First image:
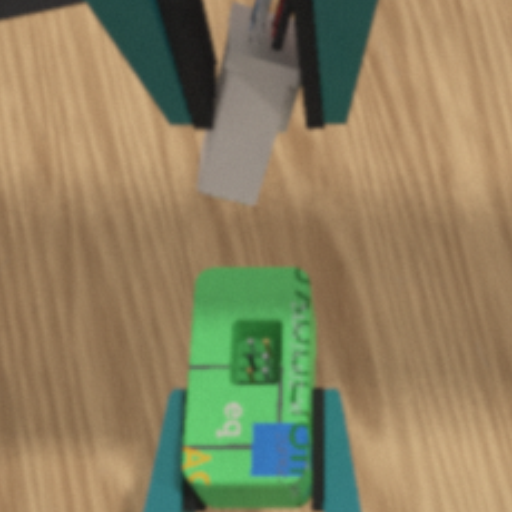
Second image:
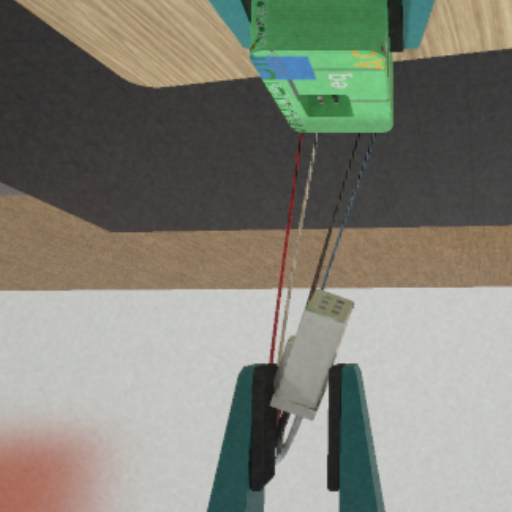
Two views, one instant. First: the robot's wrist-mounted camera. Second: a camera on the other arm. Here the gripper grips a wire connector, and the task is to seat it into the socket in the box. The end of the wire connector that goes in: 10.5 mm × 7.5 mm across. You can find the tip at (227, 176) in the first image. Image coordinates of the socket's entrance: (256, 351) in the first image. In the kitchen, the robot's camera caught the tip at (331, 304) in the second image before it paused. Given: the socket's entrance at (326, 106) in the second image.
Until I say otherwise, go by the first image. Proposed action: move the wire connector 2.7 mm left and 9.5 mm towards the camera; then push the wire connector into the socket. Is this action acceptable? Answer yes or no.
No. Swing the wire connector's rear end 25 degrees left and 17 degrees towards the camera, pivoting on its tip. Then make that move, and push it straight in.
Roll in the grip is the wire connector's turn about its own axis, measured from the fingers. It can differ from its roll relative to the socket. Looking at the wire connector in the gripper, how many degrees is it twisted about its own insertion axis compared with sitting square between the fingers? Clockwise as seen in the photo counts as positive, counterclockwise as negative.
-4°
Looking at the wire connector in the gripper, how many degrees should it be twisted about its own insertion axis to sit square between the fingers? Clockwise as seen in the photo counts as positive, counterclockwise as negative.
4°
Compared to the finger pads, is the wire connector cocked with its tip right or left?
Left
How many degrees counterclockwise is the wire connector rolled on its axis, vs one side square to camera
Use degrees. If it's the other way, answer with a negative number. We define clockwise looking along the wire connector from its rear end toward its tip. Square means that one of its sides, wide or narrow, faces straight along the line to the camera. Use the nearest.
6
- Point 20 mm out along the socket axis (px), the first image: (238, 292)
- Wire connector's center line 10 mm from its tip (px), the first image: (246, 107)
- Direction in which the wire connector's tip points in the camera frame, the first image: [-0.32, 0.64, 0.70]
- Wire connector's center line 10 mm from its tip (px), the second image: (314, 353)
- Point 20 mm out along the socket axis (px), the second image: (324, 224)
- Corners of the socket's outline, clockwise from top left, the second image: (296, 94), (348, 94), (354, 117), (307, 117)
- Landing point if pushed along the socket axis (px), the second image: (334, 124)
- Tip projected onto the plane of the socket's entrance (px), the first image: (258, 295)
